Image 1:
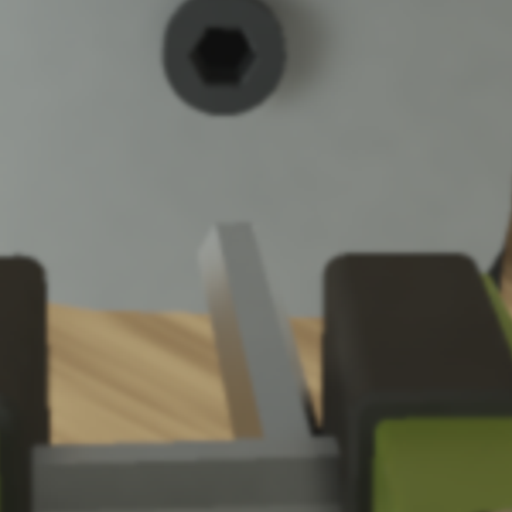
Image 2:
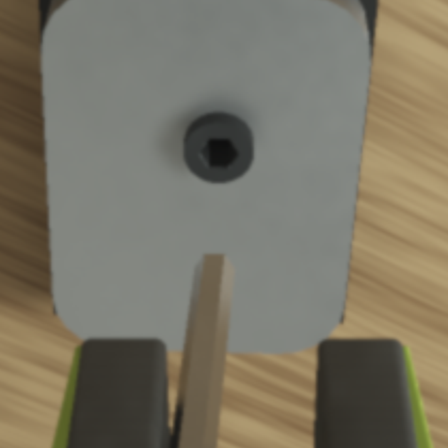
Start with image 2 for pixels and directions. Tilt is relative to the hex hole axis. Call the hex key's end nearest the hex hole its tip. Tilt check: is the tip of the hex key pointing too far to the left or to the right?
right

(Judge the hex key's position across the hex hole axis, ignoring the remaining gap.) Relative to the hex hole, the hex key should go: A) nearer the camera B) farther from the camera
B

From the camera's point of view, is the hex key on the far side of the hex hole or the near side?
The near side
